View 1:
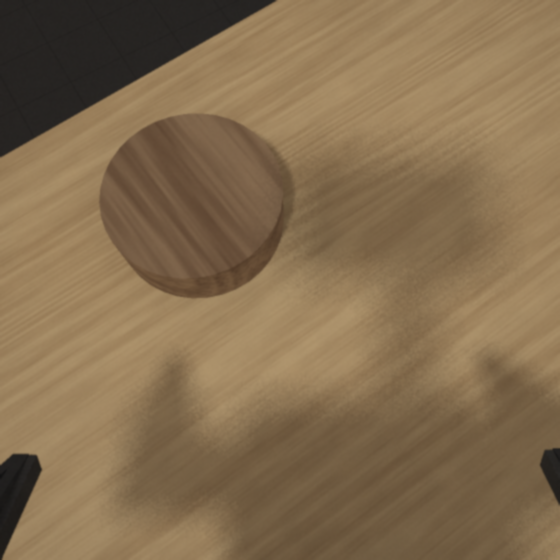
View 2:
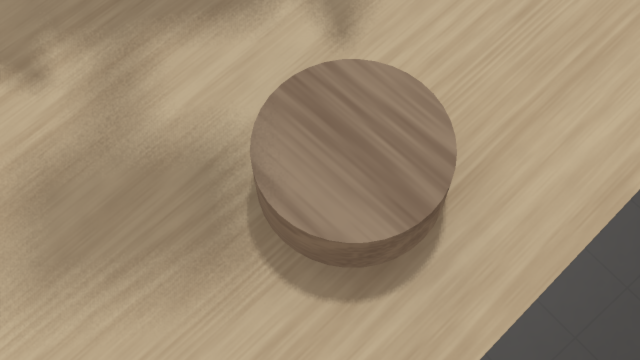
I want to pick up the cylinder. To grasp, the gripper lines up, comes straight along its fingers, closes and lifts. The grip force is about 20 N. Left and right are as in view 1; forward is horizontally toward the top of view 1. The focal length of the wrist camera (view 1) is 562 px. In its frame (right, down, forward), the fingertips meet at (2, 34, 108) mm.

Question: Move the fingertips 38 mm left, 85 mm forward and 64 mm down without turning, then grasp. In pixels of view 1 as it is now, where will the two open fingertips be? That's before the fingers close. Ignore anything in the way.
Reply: (42, 209) and (316, 205)

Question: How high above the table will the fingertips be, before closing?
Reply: 14 mm

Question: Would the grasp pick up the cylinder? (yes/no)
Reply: yes

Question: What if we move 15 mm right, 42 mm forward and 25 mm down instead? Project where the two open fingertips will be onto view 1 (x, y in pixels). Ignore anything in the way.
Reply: (159, 291) and (533, 286)
